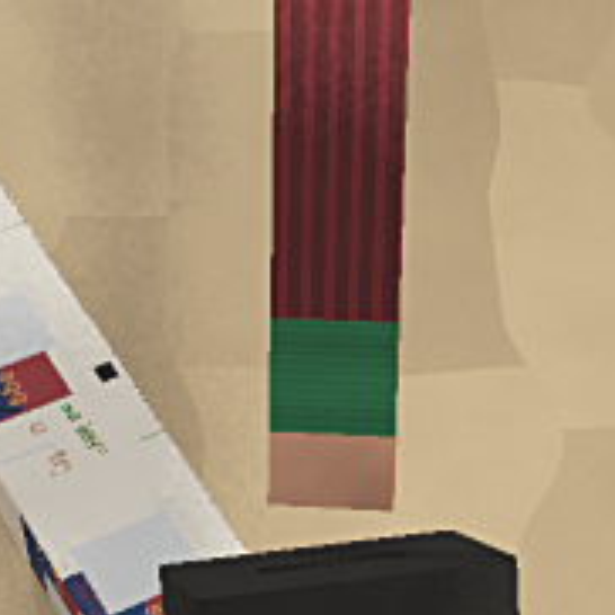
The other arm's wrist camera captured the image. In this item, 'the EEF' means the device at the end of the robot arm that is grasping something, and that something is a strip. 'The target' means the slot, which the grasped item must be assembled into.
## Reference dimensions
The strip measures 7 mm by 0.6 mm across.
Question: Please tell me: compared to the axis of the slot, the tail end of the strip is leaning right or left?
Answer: Right
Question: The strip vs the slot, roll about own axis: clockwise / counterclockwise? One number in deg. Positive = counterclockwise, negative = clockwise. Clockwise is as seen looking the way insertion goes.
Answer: -29
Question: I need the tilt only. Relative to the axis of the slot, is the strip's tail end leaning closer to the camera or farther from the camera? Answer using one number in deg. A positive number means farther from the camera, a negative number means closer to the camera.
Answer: 1
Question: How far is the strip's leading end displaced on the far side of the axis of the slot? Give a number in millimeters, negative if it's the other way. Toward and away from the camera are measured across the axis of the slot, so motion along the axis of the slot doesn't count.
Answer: 4
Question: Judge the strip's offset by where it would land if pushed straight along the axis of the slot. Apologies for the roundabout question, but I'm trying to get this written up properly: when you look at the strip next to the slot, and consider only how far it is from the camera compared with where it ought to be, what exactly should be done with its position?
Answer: Move it closer to the camera
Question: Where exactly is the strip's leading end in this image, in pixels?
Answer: [330, 507]
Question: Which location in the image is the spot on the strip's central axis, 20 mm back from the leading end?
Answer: [339, 121]
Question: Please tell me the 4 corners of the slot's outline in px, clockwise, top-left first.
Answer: [261, 568], [398, 551], [405, 555], [267, 572]
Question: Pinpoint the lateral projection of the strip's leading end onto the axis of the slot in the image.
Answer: [330, 518]
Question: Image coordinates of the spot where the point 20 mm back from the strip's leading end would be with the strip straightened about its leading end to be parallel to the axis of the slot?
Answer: [302, 121]
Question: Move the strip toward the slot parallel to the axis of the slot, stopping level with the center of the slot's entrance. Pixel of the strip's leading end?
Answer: [333, 550]
